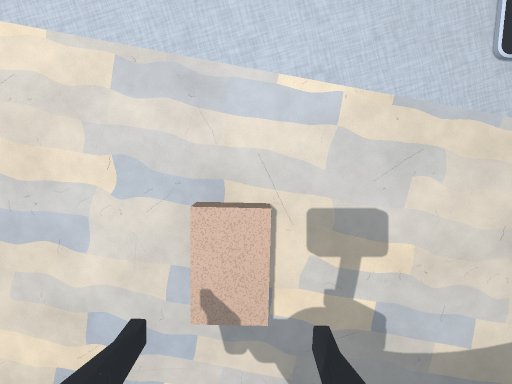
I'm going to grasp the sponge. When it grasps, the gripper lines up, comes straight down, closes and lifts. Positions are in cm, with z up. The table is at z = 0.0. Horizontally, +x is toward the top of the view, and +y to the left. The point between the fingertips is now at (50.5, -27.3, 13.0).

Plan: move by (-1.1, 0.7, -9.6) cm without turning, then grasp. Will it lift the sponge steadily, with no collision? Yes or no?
No

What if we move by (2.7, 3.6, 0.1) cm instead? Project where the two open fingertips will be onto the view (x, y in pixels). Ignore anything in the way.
(73, 282) and (243, 288)

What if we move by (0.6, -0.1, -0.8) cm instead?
(153, 313) and (312, 319)

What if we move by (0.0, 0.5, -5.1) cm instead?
(164, 290) and (292, 295)

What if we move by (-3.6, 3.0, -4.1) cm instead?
(124, 348) and (255, 353)

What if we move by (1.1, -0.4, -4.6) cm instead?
(175, 277) and (306, 282)

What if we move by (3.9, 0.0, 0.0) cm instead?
(143, 259) and (313, 266)

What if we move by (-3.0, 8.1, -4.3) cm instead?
(48, 339) and (179, 344)

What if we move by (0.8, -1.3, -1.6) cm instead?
(178, 303) and (330, 308)
